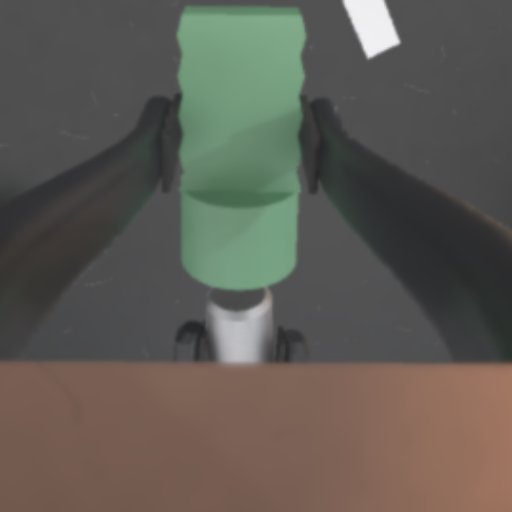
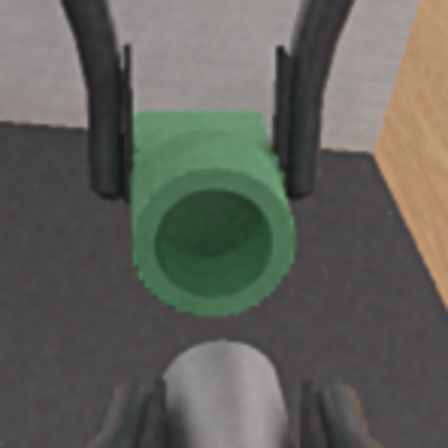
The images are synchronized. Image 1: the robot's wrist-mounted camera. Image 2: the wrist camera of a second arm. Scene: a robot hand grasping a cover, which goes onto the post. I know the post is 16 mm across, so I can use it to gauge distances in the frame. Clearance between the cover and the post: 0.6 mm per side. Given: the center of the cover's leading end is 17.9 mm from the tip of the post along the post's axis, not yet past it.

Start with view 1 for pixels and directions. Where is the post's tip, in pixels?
(238, 293)
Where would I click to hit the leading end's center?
(239, 258)
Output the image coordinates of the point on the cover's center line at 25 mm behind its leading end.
(240, 146)
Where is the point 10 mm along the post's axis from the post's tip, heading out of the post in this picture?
(236, 256)
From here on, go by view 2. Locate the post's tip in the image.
(218, 385)
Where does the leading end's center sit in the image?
(213, 244)
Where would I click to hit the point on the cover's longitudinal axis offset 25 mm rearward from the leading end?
(205, 184)
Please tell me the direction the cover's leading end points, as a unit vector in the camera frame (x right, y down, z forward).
[0.07, 0.43, -0.90]
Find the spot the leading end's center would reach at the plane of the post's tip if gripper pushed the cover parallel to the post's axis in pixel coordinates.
(227, 306)
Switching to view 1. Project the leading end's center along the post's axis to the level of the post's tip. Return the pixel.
(241, 329)
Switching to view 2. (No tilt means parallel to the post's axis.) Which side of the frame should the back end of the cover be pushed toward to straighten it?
Left
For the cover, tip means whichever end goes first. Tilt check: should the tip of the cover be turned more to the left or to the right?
right
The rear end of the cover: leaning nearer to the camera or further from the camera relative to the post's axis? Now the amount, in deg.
4° further
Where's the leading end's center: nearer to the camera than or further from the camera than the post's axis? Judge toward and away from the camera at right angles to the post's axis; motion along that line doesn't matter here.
nearer
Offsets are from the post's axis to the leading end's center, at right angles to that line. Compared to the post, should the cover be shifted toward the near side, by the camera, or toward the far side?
Toward the far side, 12 mm.
